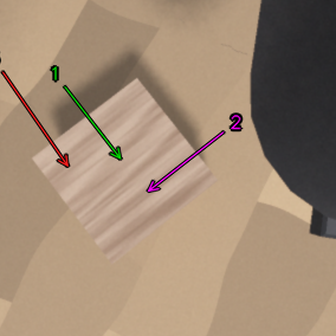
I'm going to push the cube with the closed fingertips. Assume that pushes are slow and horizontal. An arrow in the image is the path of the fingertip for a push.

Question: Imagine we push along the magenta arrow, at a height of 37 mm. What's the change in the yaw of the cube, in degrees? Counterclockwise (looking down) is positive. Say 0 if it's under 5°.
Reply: -46
